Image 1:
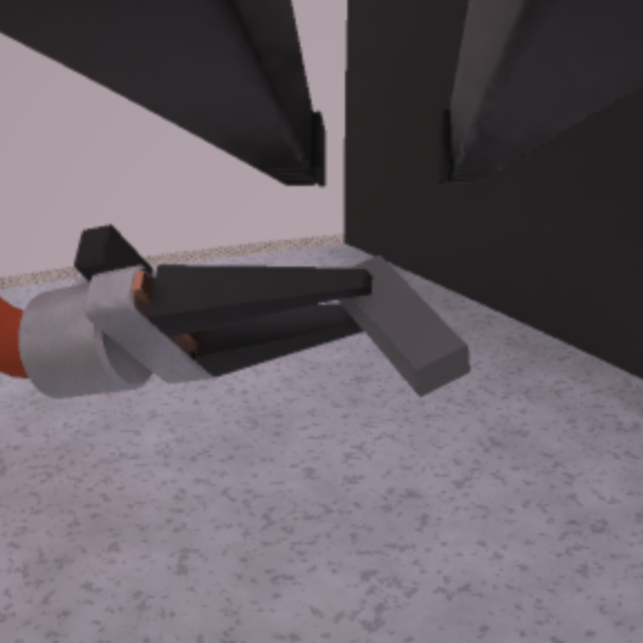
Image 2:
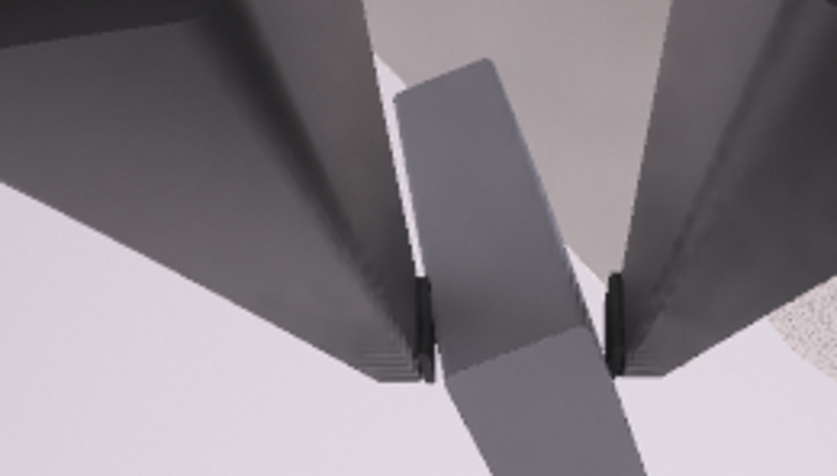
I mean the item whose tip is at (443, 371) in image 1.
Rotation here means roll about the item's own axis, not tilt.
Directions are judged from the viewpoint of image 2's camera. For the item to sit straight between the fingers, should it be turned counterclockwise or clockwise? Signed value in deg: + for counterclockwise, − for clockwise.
-18.8
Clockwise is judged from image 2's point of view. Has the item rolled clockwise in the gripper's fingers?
No
